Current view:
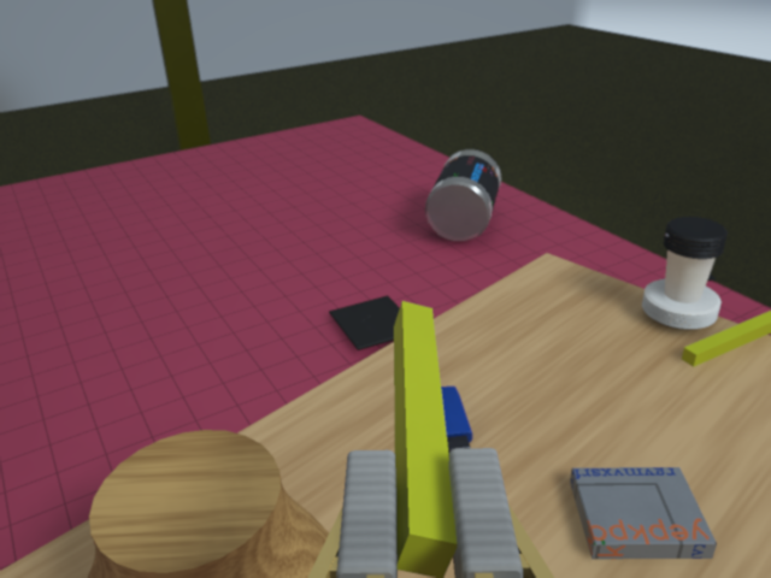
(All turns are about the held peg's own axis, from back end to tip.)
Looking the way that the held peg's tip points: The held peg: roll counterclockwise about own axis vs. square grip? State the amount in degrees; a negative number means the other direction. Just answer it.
-17.3
